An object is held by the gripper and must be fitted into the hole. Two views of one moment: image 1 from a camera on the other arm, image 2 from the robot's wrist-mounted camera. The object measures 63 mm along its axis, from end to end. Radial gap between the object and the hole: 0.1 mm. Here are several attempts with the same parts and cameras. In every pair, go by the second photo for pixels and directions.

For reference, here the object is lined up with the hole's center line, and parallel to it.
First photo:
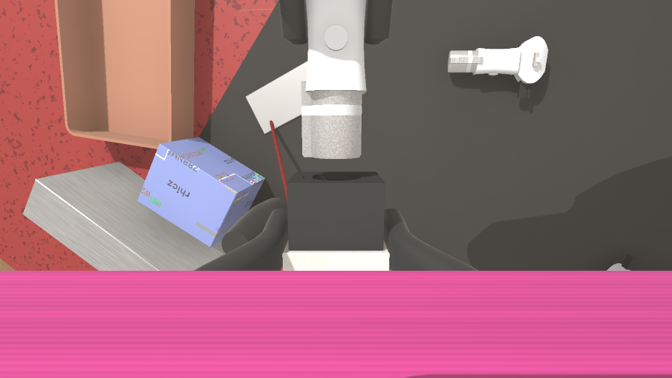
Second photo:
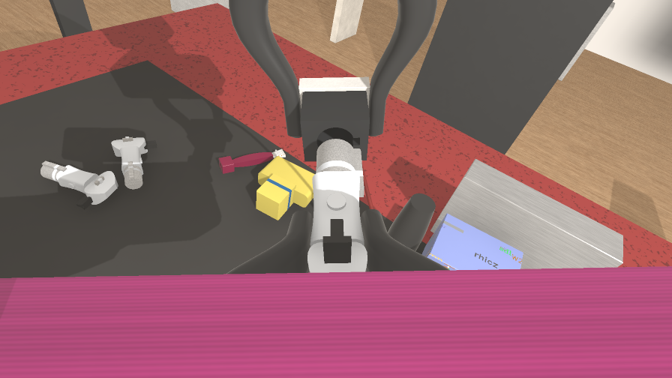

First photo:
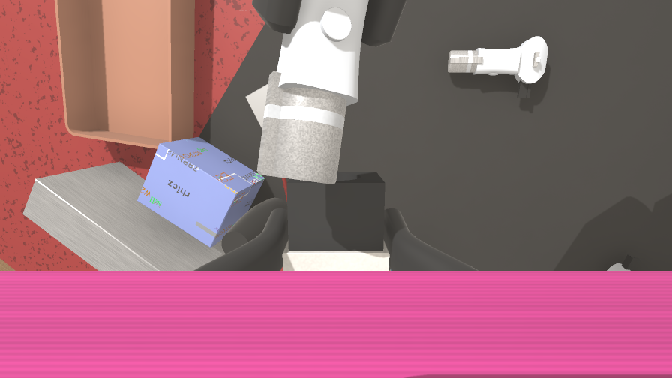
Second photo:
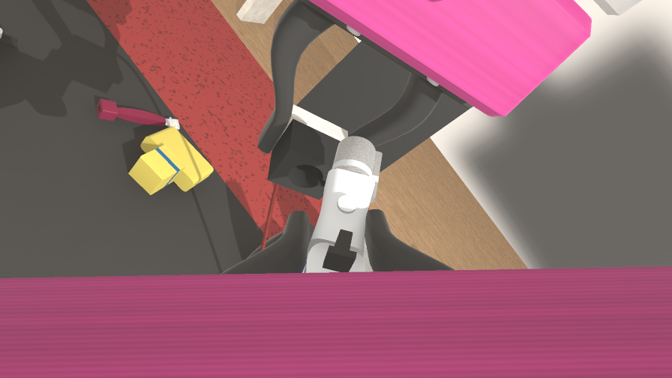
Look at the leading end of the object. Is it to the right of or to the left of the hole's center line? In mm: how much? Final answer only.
Right, 20.8 mm
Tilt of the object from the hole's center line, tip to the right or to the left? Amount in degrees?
Right, 12°
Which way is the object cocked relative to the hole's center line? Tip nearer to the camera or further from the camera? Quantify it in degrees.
Nearer, 4°
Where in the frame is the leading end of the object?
(356, 149)
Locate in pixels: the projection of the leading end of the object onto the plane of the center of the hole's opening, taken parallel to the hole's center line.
(356, 143)

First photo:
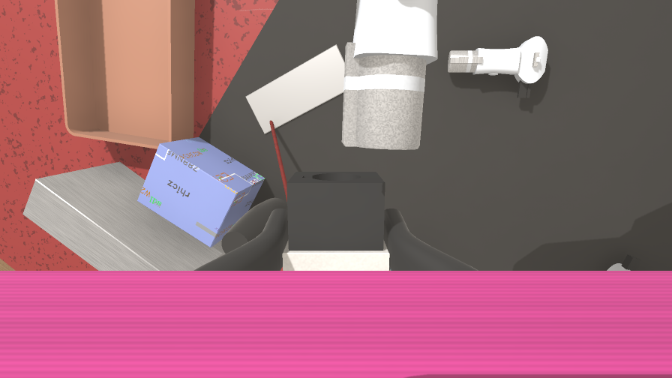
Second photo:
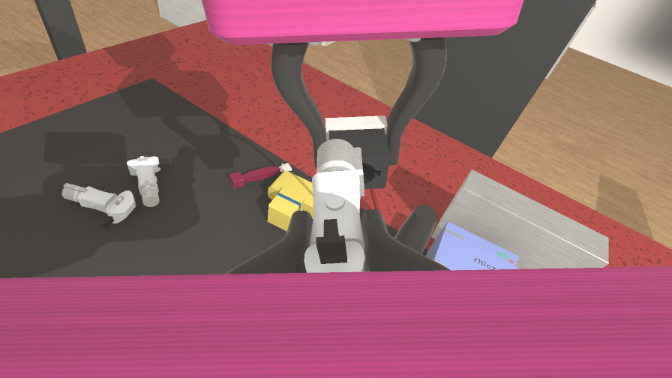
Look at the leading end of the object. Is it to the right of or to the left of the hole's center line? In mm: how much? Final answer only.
Left, 8.9 mm
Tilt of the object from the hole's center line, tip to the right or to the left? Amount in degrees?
Right, 2°
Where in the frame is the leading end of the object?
(336, 152)
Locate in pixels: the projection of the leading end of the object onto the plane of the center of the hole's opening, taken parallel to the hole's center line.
(334, 134)

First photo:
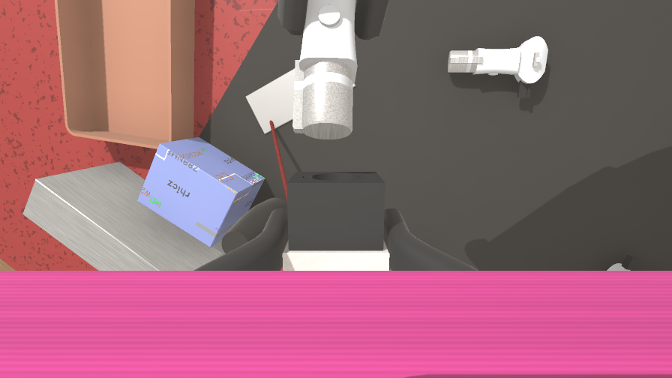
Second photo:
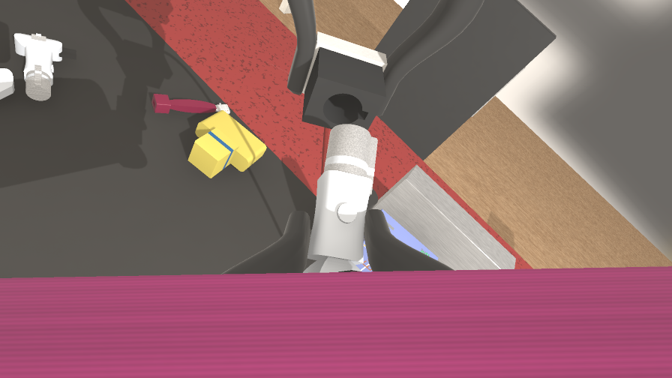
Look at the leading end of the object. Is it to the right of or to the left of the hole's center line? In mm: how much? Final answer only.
Right, 2.8 mm
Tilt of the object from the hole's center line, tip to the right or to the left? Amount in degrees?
Right, 9°
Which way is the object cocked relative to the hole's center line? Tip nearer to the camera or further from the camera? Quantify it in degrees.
Nearer, 20°
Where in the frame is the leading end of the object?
(350, 133)
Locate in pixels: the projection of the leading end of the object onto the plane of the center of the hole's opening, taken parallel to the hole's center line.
(350, 109)

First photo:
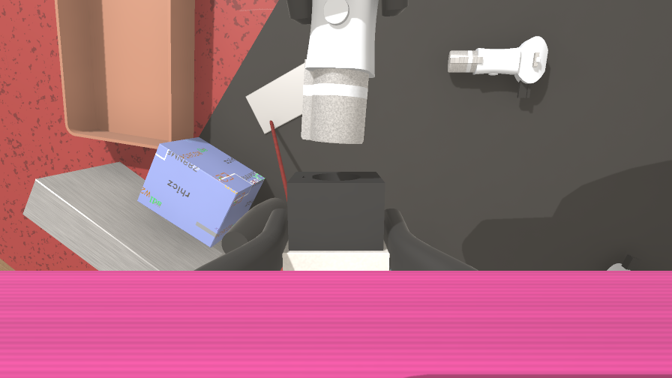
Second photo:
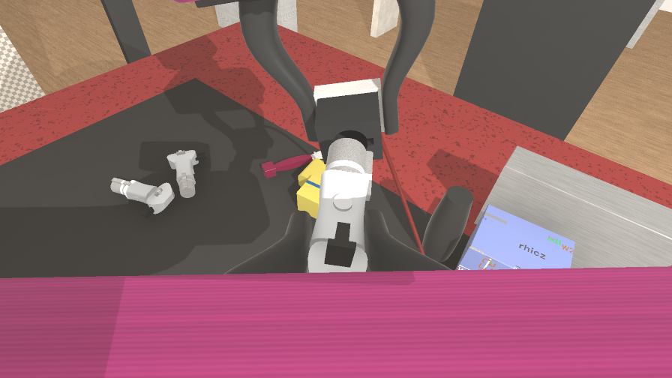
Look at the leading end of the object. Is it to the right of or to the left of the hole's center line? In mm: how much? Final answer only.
Left, 1.0 mm
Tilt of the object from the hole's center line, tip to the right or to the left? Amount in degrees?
Right, 4°
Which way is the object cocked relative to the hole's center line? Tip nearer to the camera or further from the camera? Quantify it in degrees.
Nearer, 1°
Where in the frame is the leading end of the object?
(347, 151)
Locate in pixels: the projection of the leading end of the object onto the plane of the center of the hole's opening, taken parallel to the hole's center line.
(347, 133)
